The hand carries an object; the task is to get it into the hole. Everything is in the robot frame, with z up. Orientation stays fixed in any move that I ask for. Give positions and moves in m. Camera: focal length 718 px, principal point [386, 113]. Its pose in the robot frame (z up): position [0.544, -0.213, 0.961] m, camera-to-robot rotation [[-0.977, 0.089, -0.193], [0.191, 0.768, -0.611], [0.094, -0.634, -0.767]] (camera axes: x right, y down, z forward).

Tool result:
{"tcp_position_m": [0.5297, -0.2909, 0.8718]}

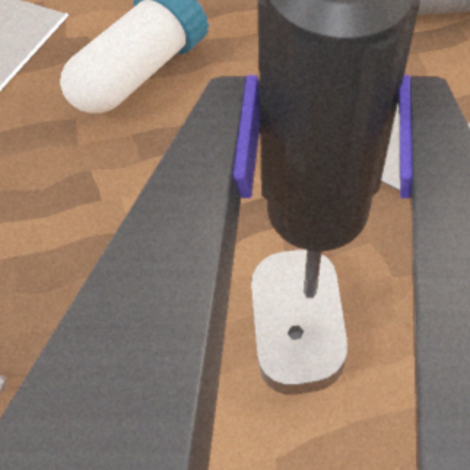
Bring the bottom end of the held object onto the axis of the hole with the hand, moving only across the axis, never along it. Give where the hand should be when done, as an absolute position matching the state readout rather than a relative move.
[0.5340, -0.2846, 0.8718]

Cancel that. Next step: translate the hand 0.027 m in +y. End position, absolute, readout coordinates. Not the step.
[0.5297, -0.2639, 0.8718]
